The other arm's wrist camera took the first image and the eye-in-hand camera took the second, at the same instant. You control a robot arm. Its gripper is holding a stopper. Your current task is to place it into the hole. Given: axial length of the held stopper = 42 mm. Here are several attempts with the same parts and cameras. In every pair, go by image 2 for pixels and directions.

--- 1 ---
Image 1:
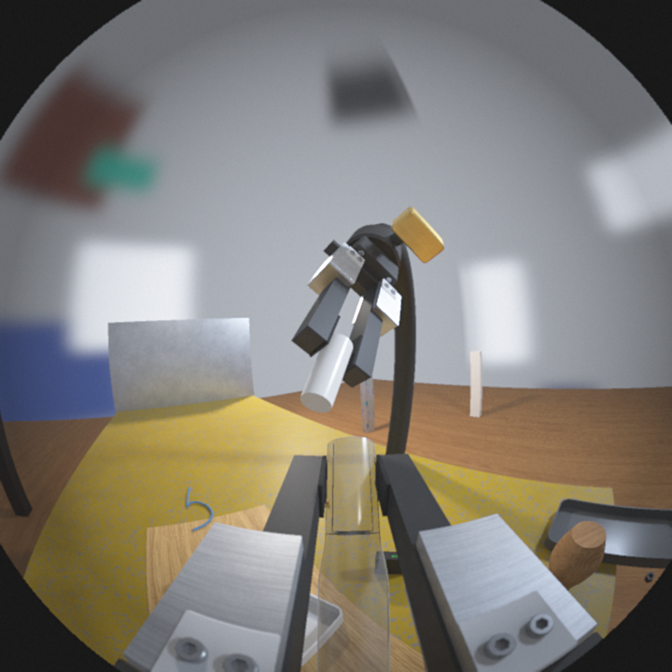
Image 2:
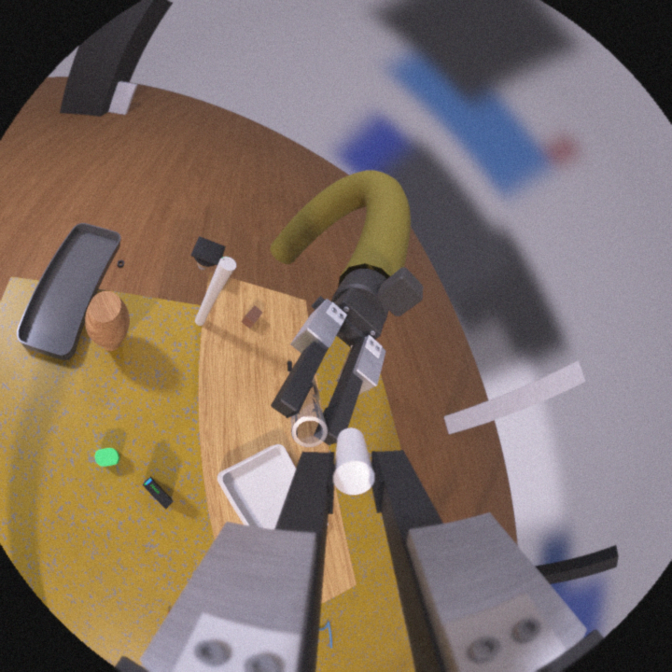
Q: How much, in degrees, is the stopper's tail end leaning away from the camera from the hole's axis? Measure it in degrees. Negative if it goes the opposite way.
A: -10
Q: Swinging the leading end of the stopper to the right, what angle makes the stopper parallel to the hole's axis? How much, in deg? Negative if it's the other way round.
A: -9
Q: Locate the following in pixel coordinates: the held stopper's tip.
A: [350, 440]
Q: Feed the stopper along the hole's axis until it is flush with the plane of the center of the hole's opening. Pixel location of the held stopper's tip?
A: [345, 428]

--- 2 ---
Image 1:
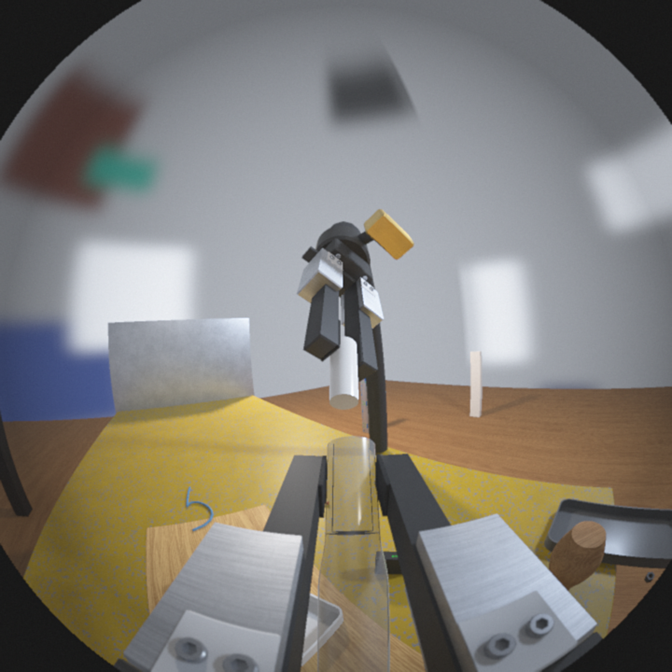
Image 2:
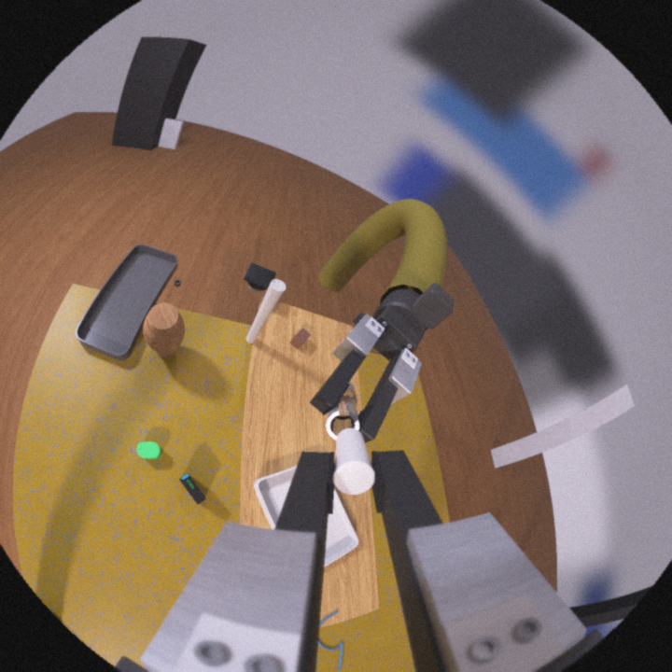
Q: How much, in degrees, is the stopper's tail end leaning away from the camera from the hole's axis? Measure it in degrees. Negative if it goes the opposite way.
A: 0
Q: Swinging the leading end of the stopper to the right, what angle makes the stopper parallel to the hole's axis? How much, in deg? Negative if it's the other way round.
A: 1
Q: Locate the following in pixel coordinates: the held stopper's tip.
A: [349, 440]
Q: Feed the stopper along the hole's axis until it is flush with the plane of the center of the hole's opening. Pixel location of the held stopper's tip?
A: [348, 426]
